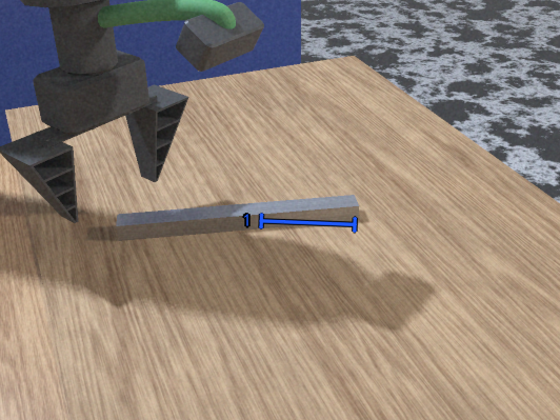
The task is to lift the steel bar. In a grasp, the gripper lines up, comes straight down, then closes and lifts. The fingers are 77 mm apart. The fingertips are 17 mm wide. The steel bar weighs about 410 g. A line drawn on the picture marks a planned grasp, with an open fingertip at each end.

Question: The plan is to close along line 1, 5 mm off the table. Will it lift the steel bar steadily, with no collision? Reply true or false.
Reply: false
